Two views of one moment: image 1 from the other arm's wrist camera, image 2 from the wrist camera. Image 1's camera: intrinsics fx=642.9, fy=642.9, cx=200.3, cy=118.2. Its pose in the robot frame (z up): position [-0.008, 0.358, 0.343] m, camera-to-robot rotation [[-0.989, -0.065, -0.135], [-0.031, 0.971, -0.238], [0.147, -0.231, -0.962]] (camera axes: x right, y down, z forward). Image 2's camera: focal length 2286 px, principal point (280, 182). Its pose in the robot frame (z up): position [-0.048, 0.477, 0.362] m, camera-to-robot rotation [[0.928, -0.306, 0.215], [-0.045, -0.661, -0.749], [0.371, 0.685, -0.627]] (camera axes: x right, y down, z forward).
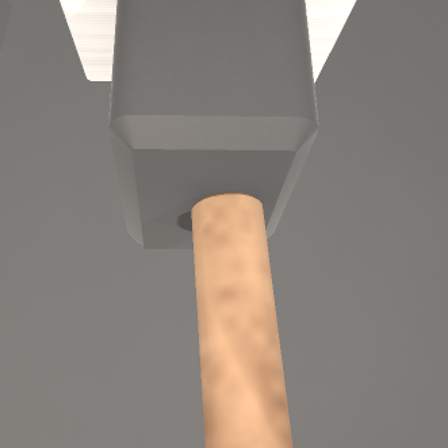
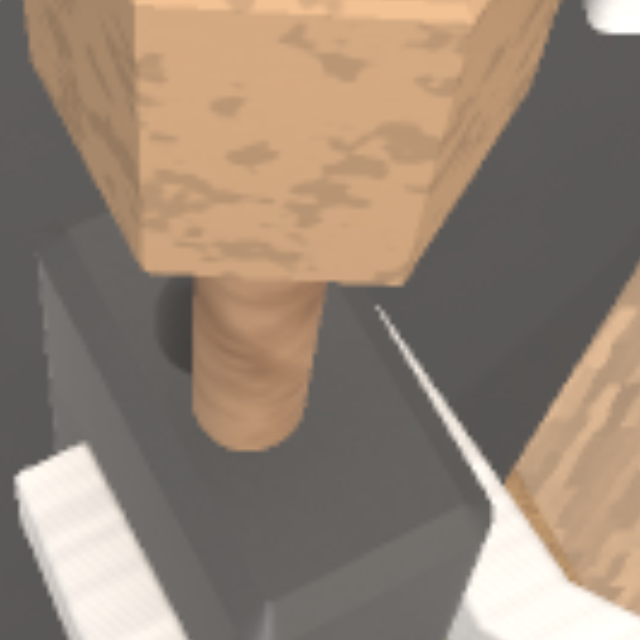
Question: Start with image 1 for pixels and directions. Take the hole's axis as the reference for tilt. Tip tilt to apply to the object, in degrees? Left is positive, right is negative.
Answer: -3°
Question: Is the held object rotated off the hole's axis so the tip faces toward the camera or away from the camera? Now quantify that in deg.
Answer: Away, 4 degrees
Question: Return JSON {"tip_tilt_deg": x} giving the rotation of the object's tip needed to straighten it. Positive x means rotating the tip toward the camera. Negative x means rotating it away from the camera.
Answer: {"tip_tilt_deg": 4}
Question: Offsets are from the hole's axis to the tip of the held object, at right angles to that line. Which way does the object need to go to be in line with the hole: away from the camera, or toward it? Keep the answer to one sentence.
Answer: It needs to go away from the camera.
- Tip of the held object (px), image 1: (226, 206)
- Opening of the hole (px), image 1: (214, 221)
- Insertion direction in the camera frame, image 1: [-0.01, -0.88, 0.48]
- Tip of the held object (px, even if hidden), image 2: (248, 397)
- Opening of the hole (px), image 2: (218, 319)
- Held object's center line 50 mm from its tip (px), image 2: (279, 93)
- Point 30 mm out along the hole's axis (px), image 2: (232, 106)
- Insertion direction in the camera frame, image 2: [-0.05, 0.46, 0.89]
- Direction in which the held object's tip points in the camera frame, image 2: [-0.04, 0.38, 0.92]
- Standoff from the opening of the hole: 0.5 mm
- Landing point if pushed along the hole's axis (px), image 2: (247, 400)
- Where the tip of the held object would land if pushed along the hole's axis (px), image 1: (226, 202)
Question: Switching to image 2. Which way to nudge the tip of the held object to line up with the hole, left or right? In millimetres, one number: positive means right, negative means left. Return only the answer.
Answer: -2.5
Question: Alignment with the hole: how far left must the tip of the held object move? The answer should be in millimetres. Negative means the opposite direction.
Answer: 2.5
